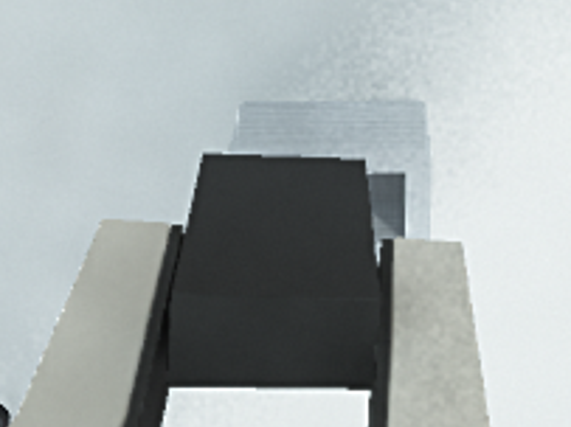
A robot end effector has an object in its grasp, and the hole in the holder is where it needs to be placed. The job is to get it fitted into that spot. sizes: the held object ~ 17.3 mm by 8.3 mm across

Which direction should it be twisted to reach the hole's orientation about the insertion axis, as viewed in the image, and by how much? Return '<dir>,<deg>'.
counterclockwise,4.1
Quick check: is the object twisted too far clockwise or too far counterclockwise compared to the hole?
clockwise
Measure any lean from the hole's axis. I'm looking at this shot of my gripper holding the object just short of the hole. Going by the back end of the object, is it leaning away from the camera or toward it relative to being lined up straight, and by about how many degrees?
Toward the camera, 5.2°
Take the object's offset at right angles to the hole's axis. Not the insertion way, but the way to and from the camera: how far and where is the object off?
7.6 mm too close to the camera
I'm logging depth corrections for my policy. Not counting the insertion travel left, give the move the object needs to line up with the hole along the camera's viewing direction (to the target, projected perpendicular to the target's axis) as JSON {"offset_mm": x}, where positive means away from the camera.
{"offset_mm": 7.6}
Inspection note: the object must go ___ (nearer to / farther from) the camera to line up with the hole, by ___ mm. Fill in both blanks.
Farther from, 7.6 mm
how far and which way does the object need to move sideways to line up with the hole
5.5 mm right
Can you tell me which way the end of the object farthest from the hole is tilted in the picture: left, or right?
Right
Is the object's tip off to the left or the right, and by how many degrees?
The left, 2.9°
